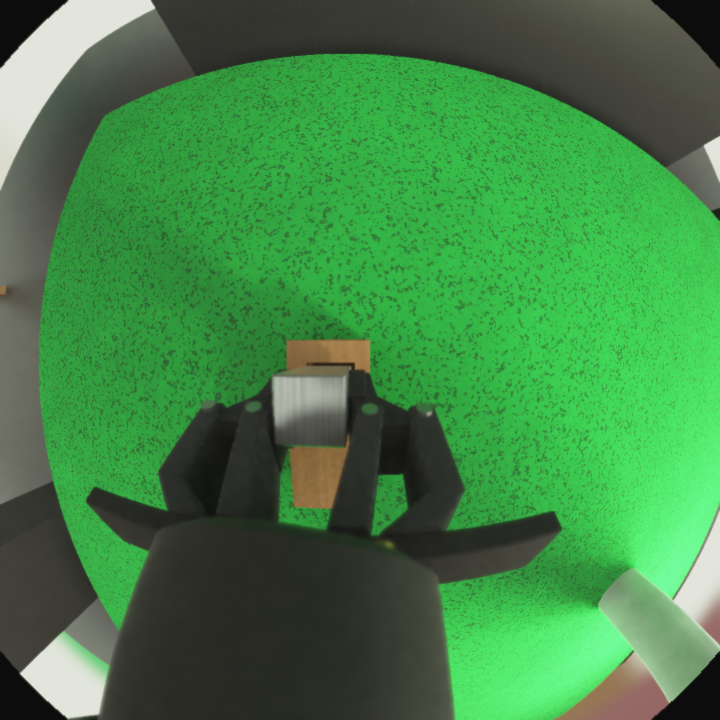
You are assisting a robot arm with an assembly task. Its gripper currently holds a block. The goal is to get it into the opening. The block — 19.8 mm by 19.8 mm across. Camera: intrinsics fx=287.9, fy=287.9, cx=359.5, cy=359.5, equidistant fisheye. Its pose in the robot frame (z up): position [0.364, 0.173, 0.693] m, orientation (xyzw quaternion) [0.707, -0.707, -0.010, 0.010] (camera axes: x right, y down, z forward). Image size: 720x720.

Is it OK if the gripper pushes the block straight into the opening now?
Yes. It's lined up and straight, so guide it straight in.
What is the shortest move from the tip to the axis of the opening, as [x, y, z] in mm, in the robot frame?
[0.1, -0.6, 0.0]
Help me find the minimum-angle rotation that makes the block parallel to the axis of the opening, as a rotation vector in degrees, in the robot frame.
[0, 0, 0]
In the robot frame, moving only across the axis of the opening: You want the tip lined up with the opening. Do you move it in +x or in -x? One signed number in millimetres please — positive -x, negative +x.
-0.1
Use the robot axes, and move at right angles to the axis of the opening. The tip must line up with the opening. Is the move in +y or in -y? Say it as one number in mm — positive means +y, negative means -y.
-0.6
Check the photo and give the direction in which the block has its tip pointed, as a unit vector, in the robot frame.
[0.00, 0.00, -1.00]
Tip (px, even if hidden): (328, 388)
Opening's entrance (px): (330, 387)
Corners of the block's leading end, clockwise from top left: (307, 367), (349, 367), (349, 409), (307, 409)
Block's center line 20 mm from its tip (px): (322, 395)
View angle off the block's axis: 10 deg
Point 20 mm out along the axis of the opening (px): (325, 393)
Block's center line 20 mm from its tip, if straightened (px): (322, 395)
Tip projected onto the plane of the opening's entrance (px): (329, 387)
